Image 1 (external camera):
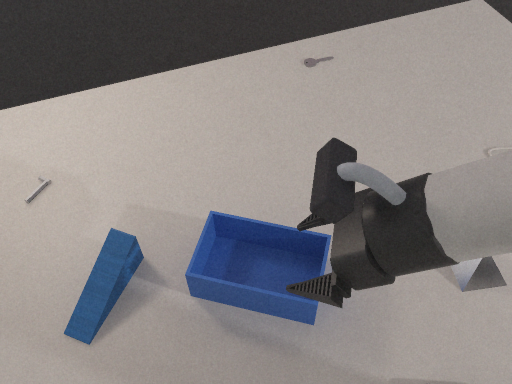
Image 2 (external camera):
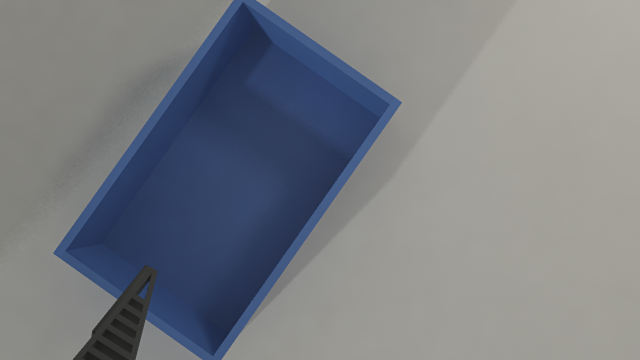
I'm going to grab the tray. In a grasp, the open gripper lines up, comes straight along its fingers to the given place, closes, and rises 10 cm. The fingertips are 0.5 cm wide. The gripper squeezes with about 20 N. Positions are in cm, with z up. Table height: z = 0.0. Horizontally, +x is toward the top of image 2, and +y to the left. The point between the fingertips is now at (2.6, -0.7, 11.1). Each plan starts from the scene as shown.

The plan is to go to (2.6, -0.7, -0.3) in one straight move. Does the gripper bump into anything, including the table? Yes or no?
Yes

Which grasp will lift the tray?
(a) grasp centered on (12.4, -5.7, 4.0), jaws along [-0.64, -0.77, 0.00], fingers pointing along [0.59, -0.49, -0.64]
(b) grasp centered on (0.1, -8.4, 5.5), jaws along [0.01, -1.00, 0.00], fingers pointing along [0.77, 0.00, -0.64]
(a)

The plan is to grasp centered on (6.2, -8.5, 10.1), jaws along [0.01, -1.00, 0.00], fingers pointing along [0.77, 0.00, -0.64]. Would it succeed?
No.

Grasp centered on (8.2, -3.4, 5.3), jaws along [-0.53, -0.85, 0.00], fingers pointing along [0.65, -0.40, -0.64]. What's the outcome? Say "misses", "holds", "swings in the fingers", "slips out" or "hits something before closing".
slips out

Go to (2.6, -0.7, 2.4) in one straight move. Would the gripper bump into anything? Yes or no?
Yes

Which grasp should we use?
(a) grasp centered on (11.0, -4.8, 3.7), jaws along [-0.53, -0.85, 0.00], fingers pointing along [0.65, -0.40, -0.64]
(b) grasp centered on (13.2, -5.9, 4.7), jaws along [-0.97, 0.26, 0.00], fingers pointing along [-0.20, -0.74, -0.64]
(a)
